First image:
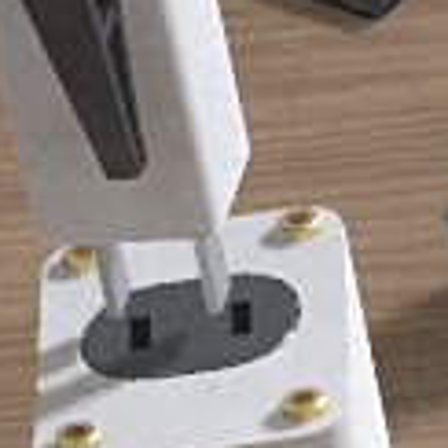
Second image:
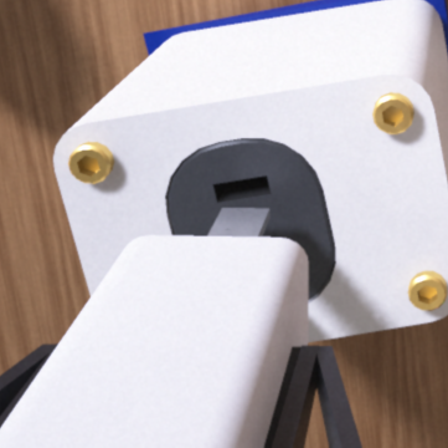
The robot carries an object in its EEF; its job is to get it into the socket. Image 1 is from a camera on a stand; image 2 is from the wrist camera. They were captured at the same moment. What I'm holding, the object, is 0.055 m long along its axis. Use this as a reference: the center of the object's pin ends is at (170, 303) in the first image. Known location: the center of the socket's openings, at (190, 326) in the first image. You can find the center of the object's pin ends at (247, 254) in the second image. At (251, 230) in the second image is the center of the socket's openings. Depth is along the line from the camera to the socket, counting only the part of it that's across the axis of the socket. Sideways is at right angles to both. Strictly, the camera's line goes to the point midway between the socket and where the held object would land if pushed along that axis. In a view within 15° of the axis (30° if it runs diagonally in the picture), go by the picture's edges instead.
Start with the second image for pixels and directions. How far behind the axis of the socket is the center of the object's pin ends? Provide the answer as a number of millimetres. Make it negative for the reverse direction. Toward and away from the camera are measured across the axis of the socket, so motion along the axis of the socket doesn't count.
1.6
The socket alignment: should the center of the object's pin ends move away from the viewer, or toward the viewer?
toward
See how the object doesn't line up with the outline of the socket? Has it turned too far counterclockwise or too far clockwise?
clockwise
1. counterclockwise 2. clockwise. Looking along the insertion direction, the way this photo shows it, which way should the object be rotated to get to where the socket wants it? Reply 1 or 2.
1
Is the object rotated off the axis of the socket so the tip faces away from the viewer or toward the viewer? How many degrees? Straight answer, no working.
away, 1°
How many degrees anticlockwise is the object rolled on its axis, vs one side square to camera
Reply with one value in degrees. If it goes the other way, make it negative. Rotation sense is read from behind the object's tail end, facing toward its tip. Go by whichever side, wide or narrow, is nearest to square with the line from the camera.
21
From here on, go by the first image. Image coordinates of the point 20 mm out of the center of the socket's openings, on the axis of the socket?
(157, 186)
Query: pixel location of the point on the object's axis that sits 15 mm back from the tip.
(146, 199)
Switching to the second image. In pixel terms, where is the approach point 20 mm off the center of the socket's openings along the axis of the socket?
(212, 314)
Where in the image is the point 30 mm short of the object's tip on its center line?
(182, 404)
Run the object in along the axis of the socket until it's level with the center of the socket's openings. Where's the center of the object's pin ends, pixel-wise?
(252, 241)
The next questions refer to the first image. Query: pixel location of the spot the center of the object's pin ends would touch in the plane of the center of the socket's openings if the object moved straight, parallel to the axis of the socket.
(176, 327)
